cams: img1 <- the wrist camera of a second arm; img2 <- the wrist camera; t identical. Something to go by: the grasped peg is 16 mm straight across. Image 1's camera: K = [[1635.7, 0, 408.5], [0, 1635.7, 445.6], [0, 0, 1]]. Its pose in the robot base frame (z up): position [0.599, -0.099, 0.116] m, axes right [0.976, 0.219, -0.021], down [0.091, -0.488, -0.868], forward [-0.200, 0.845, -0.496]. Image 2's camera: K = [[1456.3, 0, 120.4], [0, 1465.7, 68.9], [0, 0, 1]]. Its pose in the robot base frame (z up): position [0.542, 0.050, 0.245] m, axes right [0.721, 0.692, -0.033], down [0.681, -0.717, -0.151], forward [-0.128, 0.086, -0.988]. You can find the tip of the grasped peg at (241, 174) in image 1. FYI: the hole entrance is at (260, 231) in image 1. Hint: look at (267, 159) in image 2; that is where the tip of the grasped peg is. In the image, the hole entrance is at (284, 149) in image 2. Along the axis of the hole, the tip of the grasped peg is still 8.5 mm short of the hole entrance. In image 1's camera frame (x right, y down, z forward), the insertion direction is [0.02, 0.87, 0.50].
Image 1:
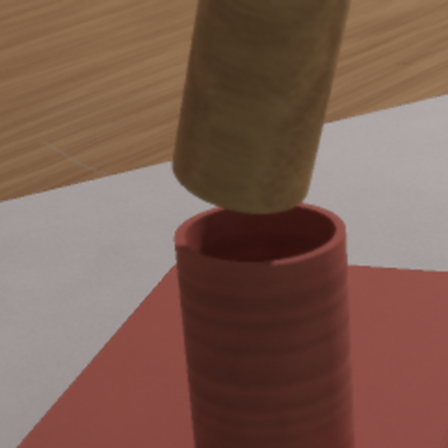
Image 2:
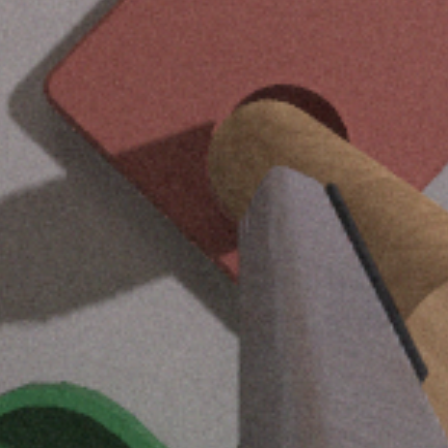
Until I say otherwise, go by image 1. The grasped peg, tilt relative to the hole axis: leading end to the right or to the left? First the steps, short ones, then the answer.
Leading end at (241, 174)
20 mm back along its center line: (271, 16)
If it were straight, that would be at (227, 1)
The difference has a component of 42.0 px to the right
At about 9.23 px/mm, that's 42.0 / 9.23 = 4.6 mm
Its top leans asin(4.6 / 20) = 13° that way, so its leading end points to the left
Answer: left
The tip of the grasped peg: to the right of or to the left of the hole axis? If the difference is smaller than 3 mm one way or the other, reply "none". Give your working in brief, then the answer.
Leading end at (241, 174), hole at (260, 231)
Gap along the axis ≈ 8.5 mm
Pushed straight in, it lands at (246, 243)
Its miss has a component of 15.0 px to the left
Scale that way ≈ 8.44 px/mm
Offset = 15.0 / 8.44 = 1.8 mm
Answer: none
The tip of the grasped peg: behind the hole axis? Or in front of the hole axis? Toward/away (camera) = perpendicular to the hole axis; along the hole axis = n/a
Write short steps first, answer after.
Leading end at (241, 174), hole at (260, 231)
Gap along the axis ≈ 8.5 mm
Pushed straight in, it lands at (246, 243)
Its miss has a component of 10.6 px toward the viewer
Scale that way ≈ 3.21 px/mm
Offset = 10.6 / 3.21 = 3.3 mm
Answer: in front
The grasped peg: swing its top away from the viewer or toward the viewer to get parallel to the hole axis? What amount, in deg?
away, 11 degrees
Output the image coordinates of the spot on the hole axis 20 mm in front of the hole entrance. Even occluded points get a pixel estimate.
(248, 67)
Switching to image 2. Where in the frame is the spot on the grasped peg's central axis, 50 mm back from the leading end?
(364, 251)
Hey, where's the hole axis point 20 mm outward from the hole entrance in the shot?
(296, 133)
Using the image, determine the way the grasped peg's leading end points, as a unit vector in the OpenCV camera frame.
[-0.09, -0.12, 0.99]
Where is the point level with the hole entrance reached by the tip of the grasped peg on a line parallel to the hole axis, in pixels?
(263, 165)
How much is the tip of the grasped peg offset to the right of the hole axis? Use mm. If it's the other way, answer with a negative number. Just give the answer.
-3.0
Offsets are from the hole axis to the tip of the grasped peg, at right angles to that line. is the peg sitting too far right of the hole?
no
